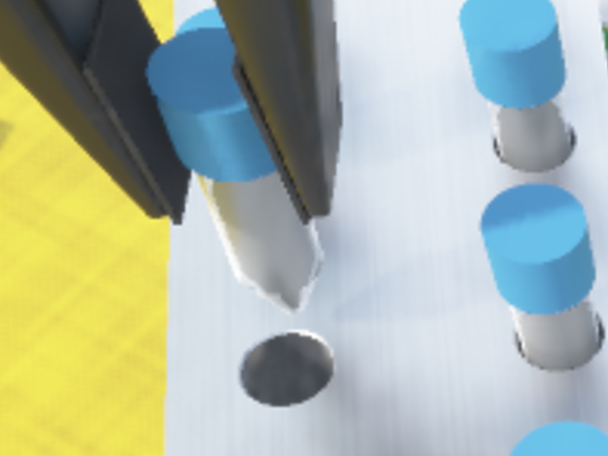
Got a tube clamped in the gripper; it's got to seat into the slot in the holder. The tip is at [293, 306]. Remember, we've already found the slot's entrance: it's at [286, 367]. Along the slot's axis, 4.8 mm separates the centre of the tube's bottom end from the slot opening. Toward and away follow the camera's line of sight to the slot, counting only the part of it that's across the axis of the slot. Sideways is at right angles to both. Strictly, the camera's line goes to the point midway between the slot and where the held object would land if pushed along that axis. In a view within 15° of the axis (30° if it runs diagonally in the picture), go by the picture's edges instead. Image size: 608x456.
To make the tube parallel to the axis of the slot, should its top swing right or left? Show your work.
Tip at [293, 306]
30 mm back along its center line: [240, 150]
If it were straight, that would be at [213, 149]
The difference has a component of 23.2 px right
At about 9.15 px/mm, that's 23.2 / 9.15 = 2.5 mm
Its top leans asin(2.5 / 30) = 5° that way, so its tip points left
Answer: left
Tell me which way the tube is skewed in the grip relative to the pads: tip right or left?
left
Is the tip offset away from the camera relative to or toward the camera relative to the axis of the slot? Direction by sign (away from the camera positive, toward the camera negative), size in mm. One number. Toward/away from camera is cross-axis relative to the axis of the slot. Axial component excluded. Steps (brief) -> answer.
Tip at [293, 306], slot at [286, 367]
Gap along the axis ≈ 4.8 mm
Pushed straight in, it lands at [304, 327]
Its miss has a component of 31.0 px away from the camera
Scale that way ≈ 5.97 px/mm
Offset = 31.0 / 5.97 = 5.2 mm
Answer: 5.2
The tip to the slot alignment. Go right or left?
left
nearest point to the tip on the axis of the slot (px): [275, 347]
